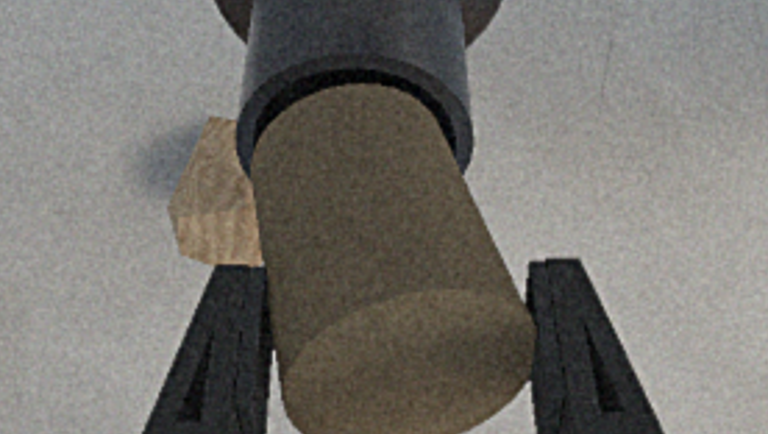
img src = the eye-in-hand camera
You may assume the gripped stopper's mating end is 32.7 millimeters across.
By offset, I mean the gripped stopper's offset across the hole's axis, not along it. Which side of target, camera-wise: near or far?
Near.
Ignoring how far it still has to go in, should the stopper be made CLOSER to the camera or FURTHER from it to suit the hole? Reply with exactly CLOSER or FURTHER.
FURTHER
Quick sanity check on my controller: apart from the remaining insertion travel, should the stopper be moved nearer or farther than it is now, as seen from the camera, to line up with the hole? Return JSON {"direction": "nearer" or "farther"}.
{"direction": "farther"}
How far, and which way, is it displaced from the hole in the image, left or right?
1.0 mm left
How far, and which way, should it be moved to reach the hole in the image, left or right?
1.0 mm right
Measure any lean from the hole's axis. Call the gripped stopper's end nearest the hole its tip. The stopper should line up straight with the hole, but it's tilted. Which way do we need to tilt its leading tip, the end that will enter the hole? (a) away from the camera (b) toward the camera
b
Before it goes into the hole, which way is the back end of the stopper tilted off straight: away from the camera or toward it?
The back end is tilted 3.8° toward the camera.
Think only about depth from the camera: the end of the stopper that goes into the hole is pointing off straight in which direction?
Away from the camera
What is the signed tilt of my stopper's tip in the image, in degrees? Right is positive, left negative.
-12.1°
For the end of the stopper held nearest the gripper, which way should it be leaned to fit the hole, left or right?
left
